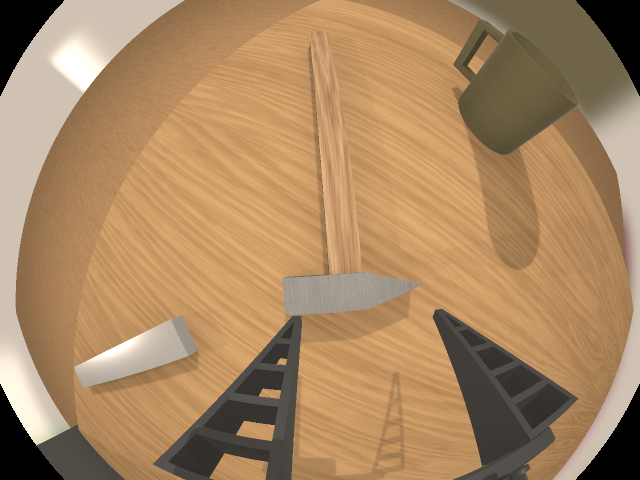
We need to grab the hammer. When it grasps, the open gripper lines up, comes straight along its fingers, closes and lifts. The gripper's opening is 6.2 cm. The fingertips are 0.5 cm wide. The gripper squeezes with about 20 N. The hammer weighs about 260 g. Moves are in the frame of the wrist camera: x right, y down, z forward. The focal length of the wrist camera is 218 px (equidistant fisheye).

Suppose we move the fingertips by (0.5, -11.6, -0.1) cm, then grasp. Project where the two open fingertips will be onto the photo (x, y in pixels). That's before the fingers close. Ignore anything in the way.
(315, 79) and (429, 91)

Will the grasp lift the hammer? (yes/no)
no

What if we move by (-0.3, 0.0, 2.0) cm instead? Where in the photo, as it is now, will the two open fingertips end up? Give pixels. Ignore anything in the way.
(299, 306) and (412, 302)
